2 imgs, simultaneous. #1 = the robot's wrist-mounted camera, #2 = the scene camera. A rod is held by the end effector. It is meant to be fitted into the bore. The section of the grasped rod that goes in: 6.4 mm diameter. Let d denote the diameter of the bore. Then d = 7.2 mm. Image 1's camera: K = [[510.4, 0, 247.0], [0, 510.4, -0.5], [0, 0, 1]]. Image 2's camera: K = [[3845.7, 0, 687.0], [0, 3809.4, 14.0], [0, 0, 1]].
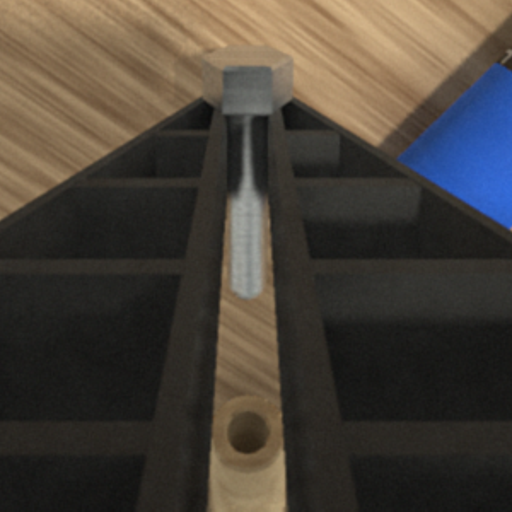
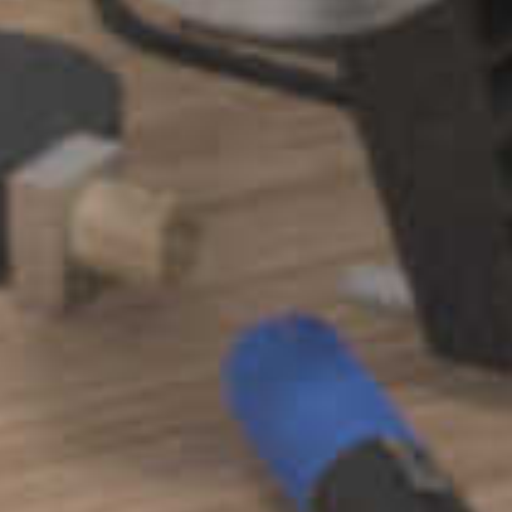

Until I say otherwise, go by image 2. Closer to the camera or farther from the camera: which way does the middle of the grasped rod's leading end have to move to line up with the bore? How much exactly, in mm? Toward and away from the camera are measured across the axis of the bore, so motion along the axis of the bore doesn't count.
0 mm
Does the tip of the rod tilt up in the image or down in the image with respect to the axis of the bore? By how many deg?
up, 1°
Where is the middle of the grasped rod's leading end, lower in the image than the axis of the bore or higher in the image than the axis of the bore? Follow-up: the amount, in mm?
0 mm
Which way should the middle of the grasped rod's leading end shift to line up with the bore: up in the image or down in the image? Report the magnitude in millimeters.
0 mm
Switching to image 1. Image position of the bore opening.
(247, 429)
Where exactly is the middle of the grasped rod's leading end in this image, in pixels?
(247, 294)
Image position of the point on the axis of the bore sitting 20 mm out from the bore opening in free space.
(247, 328)
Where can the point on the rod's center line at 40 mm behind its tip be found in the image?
(247, 55)
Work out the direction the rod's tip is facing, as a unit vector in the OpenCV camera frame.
[0.00, 0.98, 0.18]
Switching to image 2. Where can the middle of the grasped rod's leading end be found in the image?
(339, 282)
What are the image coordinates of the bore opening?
(180, 243)
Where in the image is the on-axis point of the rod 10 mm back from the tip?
(401, 297)
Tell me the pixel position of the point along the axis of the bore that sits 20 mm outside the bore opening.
(300, 272)
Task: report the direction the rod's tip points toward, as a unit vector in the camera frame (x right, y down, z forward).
[-0.91, -0.20, 0.37]
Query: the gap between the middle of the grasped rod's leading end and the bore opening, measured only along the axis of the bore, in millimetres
26 mm
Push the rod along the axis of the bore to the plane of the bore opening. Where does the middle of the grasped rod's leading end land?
(180, 244)
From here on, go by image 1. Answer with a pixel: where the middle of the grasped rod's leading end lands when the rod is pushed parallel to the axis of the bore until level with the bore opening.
(247, 428)
